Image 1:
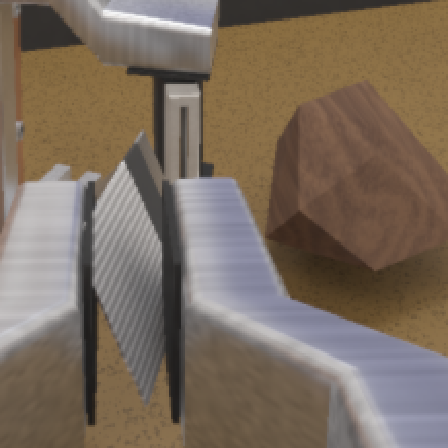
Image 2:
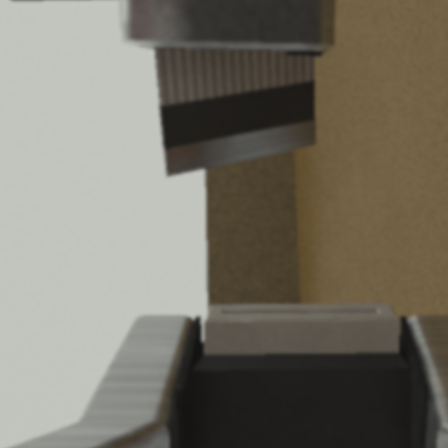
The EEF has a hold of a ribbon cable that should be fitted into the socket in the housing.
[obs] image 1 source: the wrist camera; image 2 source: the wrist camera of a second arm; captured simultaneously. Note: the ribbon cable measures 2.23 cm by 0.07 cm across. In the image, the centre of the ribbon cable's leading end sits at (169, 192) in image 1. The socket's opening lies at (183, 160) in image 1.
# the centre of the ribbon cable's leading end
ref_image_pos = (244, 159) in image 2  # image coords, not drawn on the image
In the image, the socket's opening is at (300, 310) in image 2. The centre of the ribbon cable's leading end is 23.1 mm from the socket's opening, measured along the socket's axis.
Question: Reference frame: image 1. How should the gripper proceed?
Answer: Swing the ribbon cable's rear end 18 deg to the right and 4 deg away from the viewer, pivoting on its leading end. Twist it 24 deg clockwise, as seen from its rear end. Move the ribbon cable 3 mm to the right and 9 mm away from the viewer. Then push it straight in.

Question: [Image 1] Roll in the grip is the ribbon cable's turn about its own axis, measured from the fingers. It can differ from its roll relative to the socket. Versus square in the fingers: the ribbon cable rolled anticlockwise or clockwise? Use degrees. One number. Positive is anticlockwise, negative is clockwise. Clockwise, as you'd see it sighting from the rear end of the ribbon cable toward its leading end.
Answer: +24
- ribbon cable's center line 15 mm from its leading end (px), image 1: (143, 249)
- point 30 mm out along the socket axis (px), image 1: (203, 264)
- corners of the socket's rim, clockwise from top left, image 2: (224, 309), (376, 308), (378, 311), (223, 312)
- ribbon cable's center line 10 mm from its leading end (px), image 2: (240, 91)
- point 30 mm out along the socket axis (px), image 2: (300, 108)
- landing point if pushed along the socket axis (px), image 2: (244, 323)
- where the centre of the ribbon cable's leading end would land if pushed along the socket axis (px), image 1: (160, 123)
